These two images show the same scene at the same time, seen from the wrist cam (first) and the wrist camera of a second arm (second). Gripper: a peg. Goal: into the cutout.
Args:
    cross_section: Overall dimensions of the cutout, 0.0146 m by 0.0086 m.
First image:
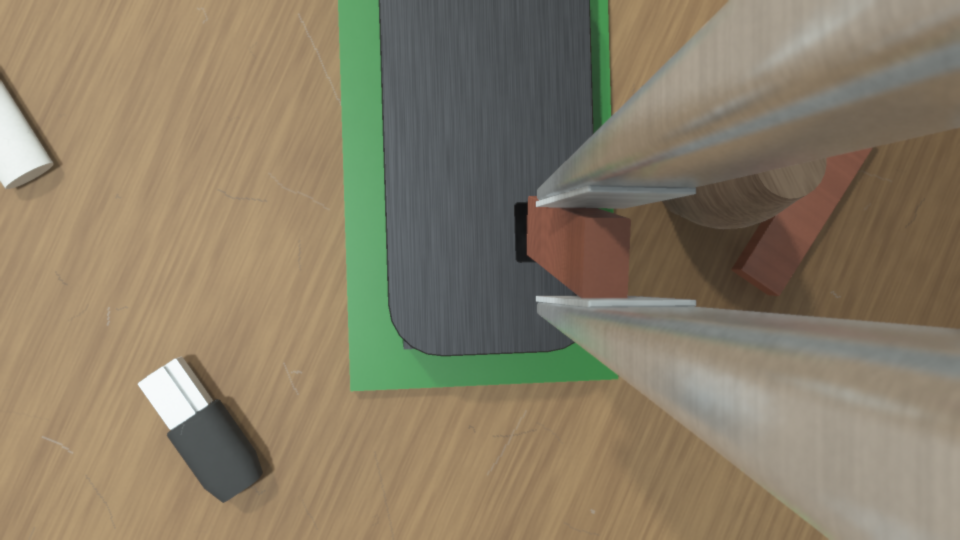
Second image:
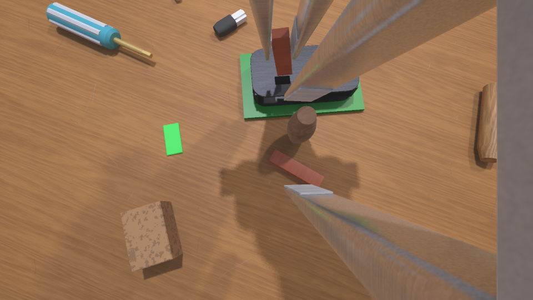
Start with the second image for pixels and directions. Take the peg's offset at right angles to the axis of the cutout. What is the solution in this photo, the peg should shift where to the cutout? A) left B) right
A
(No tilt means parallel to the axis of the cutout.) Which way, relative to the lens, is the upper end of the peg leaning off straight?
Toward the lens
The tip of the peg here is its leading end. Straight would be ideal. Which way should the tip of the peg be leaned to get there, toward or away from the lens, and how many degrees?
Toward the lens, 2°
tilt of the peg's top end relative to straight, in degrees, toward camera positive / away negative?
+2°
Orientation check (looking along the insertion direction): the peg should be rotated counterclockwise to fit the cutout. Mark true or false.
True
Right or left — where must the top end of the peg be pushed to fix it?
It must be pushed to the right.
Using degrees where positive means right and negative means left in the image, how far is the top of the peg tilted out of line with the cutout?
-8°
